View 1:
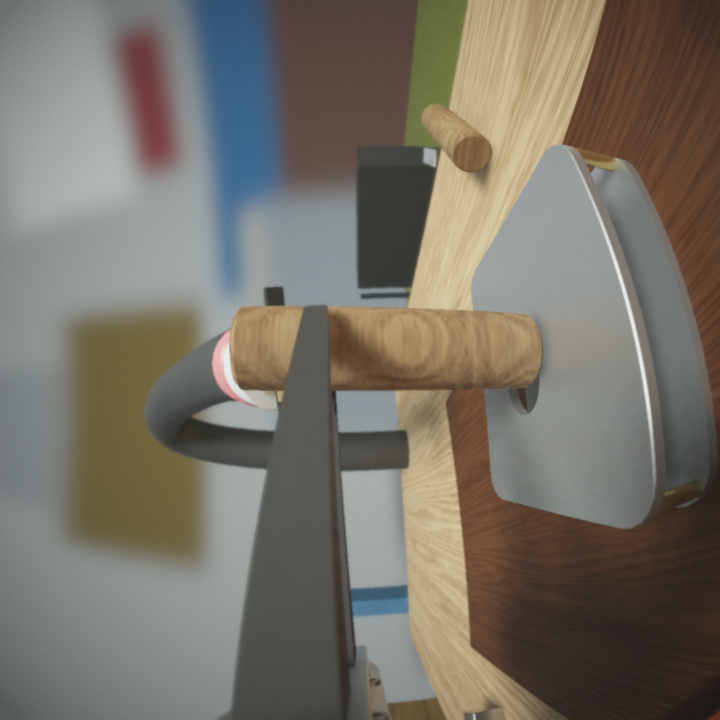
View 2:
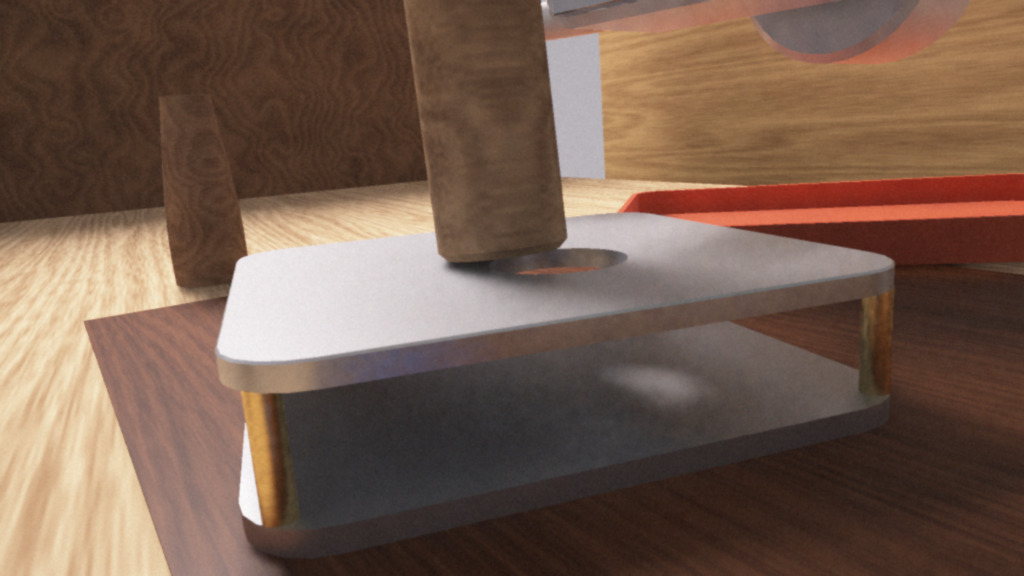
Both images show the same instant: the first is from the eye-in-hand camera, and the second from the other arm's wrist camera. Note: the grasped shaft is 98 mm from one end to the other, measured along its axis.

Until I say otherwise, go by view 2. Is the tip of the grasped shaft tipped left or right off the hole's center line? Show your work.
Tip at (503, 253)
30 mm back along its center line: (485, 104)
If it were straight, that would be at (492, 102)
The difference has a component of 7.9 px left
At about 5.06 px/mm, that's 7.9 / 5.06 = 1.6 mm
Its rear end leans asin(1.6 / 30) = 3° that way, so its tip points right
Final answer: Right

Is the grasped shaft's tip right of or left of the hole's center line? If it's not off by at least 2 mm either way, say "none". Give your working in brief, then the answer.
Tip at (503, 253), hole at (558, 260)
Gap along the axis ≈ 1.2 mm
Pushed straight in, it lands at (504, 259)
Its miss has a component of 53.8 px left
Scale that way ≈ 4.97 px/mm
Offset = 53.8 / 4.97 = 10.8 mm
Final answer: Left

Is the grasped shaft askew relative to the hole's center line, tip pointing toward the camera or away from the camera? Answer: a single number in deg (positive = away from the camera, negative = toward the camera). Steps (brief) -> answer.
If it were straight, the grasped shaft would be seen about 81° from end-on
It's seen about 85° from end-on
Its rear end leans 85 - 81 = 4° away from the camera, so its tip points toward the camera
Final answer: -4

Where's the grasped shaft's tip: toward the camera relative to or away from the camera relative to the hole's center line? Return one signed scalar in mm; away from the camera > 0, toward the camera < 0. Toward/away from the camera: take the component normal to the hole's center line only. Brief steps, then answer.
View 2: tip at (503, 253), hole at (558, 260)
View 1: tip at (524, 350), hole at (521, 378)
Let g be the gap along the axis, d the offset away from view 2's camera, and s the offset to the right in view 2
s ≈ -10.8 mm
In view 2 it looks 2.0 mm out along the axis: 0.98 g + 0.18 d + 0.01 s = 2.0
In view 1 it looks -1.8 mm out along the axis: 0.89 g - 0.44 d + 0.07 s = -1.8
Solving: g = 1.3 mm, d = 4.9 mm
Final answer: 4.9

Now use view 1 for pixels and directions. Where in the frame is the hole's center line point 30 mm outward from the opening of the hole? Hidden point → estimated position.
(446, 383)

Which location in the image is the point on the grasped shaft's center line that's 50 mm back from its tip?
(388, 349)

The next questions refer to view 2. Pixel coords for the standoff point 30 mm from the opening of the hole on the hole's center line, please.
(549, 104)

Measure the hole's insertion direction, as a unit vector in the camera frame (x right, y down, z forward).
[0.07, 0.98, 0.21]

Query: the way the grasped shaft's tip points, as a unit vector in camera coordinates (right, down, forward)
[0.12, 0.98, 0.13]

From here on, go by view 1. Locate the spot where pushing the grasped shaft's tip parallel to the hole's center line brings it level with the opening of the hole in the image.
(527, 350)
